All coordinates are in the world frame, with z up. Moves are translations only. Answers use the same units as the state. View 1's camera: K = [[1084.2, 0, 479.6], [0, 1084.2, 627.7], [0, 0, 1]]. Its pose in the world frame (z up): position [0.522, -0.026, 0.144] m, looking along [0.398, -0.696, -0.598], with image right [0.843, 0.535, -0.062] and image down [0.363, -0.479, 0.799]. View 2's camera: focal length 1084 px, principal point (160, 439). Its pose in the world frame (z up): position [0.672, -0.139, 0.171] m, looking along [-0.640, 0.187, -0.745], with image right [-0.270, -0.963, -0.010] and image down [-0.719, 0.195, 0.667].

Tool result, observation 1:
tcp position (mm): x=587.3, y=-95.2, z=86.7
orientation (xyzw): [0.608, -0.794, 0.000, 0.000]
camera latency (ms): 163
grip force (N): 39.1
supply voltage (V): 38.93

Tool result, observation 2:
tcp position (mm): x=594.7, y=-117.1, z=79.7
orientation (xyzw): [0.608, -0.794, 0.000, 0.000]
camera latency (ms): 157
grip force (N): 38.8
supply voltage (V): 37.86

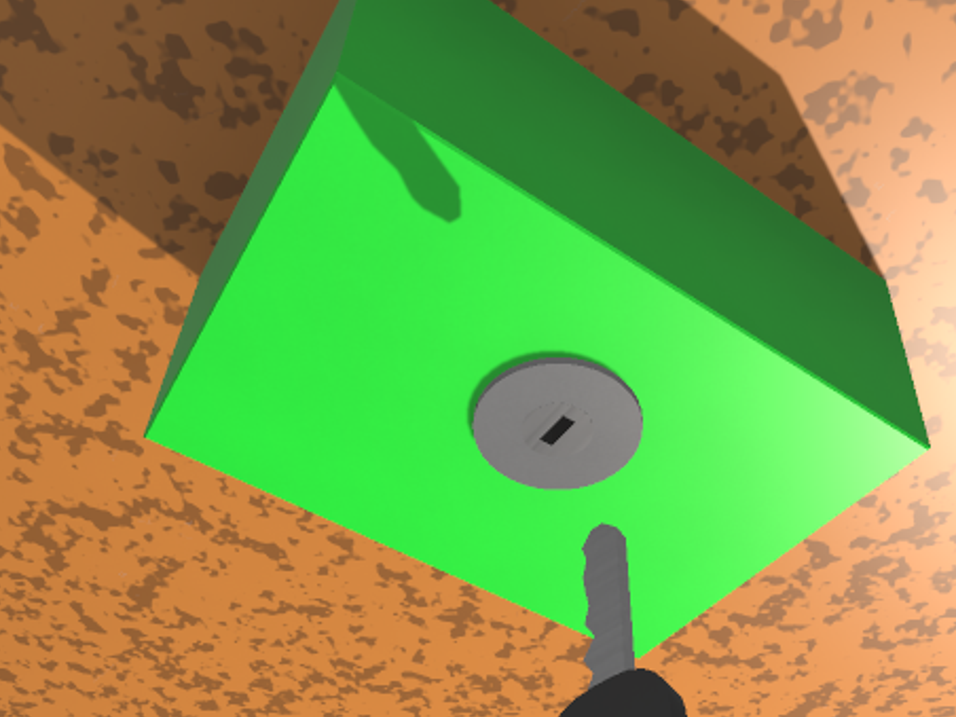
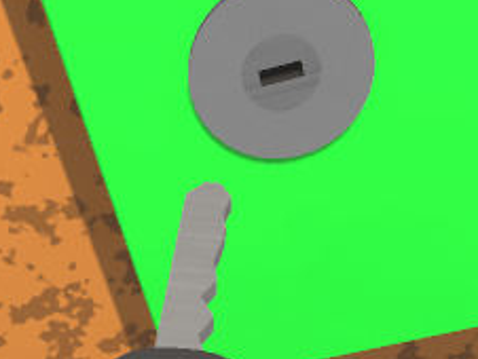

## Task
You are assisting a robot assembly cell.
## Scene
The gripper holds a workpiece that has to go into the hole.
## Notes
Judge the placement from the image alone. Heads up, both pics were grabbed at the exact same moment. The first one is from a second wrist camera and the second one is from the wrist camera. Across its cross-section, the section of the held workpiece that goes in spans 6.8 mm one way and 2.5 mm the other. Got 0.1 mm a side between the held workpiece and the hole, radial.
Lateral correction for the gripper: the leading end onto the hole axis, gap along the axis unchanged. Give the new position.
x=594.4, y=-129.3, z=79.7
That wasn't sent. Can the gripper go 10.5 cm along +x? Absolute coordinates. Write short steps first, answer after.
Now at x=594.7, y=-117.1, z=79.7
Move by x=105.0, y=0.0, z=0.0
x: 594.7 + 105.0 = 699.7
y: -117.1 + 0.0 = -117.1
z: 79.7 + 0.0 = 79.7
Answer: x=699.7, y=-117.1, z=79.7
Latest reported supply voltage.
37.86 V
